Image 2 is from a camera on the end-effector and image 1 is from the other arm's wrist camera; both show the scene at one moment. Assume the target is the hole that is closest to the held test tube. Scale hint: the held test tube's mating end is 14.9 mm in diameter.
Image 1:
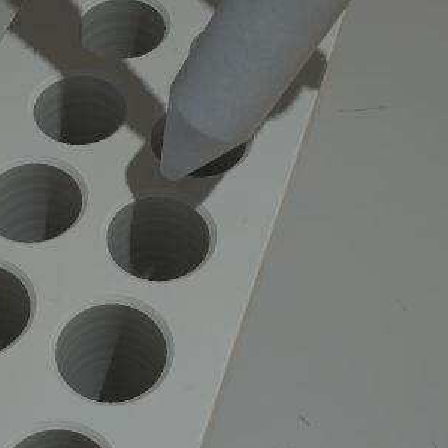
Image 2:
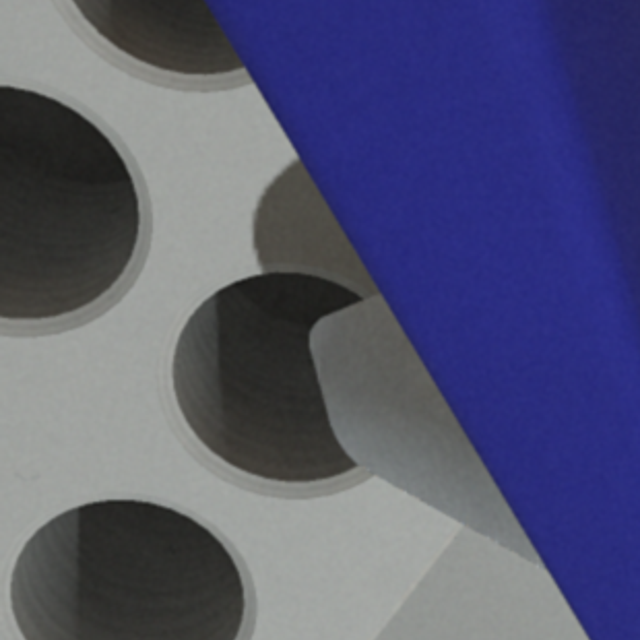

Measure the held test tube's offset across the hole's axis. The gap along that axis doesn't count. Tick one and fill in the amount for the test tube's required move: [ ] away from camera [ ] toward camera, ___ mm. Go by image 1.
Toward camera, 7.2 mm

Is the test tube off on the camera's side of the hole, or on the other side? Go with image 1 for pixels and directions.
the other side

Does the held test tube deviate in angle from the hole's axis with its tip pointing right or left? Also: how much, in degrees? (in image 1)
Left, 26°

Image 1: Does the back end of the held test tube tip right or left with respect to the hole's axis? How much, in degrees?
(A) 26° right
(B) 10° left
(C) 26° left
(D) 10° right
A

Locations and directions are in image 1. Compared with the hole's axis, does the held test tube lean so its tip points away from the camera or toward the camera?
Toward

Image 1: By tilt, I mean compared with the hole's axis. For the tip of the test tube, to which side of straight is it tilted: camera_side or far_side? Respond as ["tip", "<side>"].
["tip", "camera_side"]

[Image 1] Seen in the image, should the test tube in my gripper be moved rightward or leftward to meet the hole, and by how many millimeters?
Leftward, 1.3 mm

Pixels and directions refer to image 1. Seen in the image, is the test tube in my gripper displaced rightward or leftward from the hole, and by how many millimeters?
Rightward, 1.3 mm
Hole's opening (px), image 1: (158, 233)
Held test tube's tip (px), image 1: (169, 172)
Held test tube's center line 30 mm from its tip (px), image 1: (275, 14)
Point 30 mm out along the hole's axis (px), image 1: (165, 101)
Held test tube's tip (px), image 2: (332, 338)
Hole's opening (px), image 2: (291, 384)
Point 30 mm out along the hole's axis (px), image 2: (267, 539)
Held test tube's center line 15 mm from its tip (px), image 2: (434, 388)
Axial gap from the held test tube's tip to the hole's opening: 7.3 mm
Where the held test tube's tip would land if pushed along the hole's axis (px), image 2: (335, 308)
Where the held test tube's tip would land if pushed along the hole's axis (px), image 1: (167, 200)

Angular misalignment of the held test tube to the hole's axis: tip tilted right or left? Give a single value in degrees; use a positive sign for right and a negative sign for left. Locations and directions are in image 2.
-28

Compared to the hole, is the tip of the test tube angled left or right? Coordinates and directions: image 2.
Left.
